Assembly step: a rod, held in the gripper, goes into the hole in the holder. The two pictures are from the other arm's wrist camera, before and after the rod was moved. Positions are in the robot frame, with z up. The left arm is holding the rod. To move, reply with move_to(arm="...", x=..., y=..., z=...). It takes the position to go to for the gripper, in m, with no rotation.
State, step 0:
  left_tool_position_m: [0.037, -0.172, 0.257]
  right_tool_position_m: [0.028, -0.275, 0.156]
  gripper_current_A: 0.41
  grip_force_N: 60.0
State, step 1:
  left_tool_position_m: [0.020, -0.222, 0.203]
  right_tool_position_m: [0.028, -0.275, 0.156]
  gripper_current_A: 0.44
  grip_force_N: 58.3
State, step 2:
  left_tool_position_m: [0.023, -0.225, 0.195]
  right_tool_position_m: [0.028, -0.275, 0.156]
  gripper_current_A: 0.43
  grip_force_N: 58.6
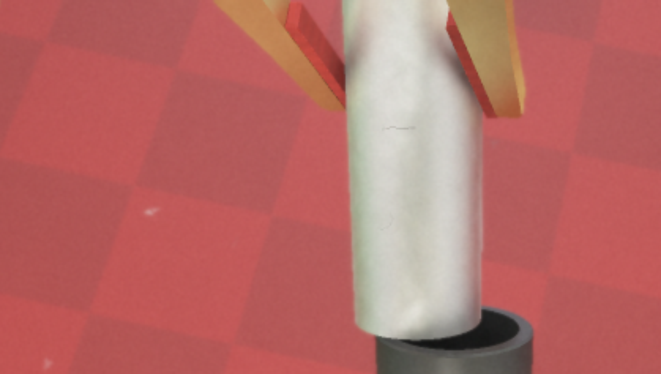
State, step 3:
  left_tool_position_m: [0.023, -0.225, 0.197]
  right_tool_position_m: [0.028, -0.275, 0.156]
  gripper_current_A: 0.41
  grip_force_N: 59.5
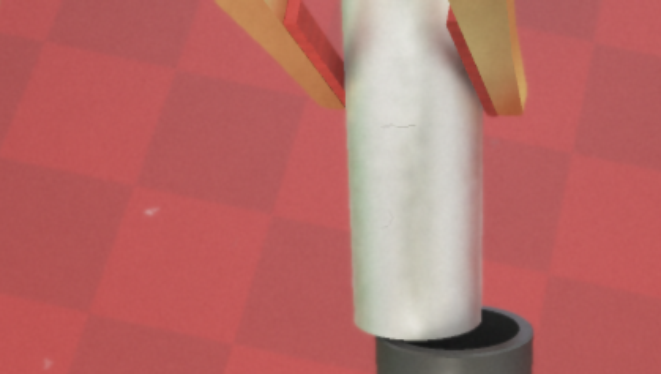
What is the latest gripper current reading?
0.41 A
